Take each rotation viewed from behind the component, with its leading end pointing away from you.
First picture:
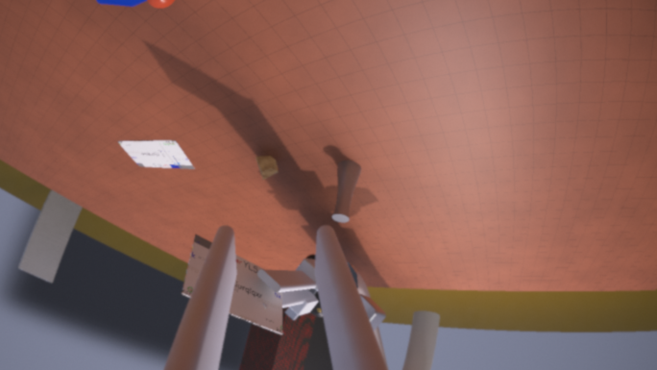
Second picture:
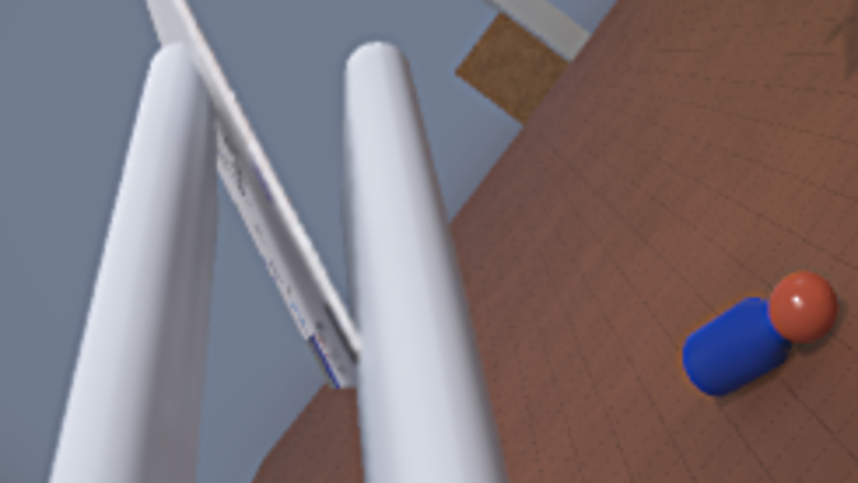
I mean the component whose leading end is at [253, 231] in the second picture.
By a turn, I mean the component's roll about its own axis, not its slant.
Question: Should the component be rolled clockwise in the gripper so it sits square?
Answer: Yes
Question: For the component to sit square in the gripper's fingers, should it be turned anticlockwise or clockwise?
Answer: Clockwise
